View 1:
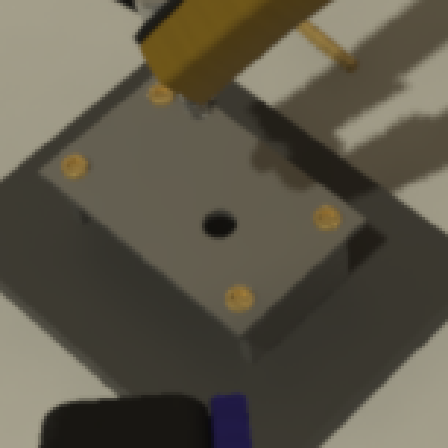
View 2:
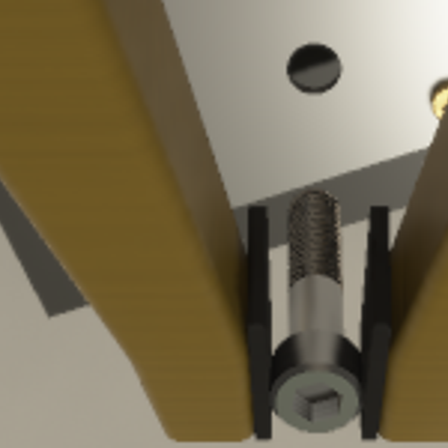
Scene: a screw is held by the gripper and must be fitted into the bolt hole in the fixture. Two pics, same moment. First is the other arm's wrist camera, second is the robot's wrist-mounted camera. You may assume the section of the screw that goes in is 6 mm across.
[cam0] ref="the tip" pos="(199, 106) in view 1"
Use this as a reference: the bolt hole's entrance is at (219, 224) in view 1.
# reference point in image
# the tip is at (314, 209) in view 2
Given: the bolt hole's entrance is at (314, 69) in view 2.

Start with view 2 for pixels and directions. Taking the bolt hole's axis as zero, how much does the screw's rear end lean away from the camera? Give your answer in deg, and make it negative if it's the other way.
6
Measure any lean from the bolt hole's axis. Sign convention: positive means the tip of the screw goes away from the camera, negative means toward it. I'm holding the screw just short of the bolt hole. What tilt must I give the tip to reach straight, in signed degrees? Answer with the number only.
6
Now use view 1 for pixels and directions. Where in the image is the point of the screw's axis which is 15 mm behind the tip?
(182, 54)
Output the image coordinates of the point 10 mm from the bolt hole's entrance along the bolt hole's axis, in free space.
(214, 195)
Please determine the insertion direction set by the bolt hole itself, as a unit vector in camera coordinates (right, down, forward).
[0.07, 0.49, 0.87]
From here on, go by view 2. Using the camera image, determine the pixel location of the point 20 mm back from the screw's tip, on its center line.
(315, 319)
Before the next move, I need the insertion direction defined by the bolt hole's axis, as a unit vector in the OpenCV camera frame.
[0.01, -0.60, 0.80]
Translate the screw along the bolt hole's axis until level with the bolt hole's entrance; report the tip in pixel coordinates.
(314, 69)
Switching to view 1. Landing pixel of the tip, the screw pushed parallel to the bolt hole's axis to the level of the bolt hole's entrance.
(219, 224)
